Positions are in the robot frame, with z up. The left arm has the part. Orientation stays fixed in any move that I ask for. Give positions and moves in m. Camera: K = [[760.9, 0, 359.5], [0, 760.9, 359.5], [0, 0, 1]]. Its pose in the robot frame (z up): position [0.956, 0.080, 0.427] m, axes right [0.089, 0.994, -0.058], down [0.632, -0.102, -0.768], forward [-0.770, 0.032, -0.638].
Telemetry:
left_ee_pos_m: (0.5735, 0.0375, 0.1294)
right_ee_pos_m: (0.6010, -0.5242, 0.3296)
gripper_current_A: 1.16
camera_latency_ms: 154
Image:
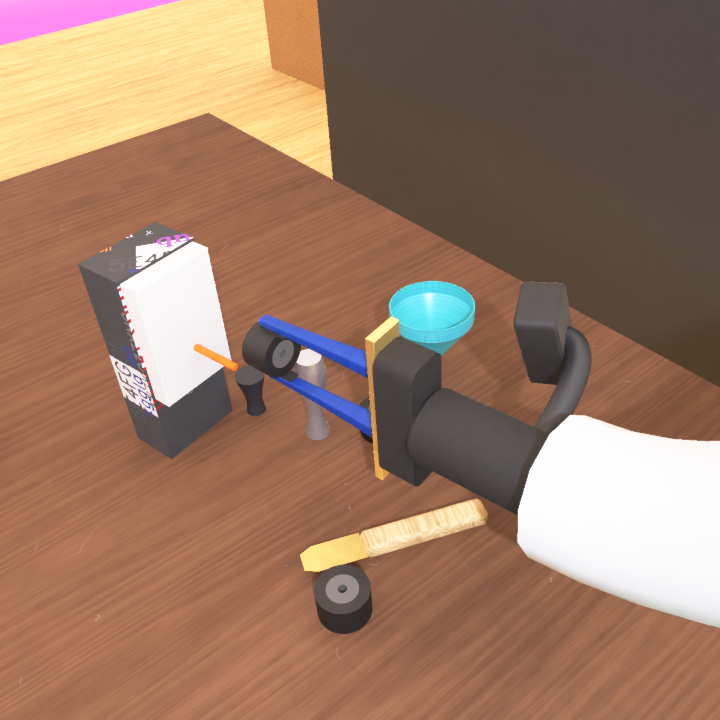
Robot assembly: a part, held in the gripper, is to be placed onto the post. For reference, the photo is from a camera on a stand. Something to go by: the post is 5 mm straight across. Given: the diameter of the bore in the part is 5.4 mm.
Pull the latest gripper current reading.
1.16 A
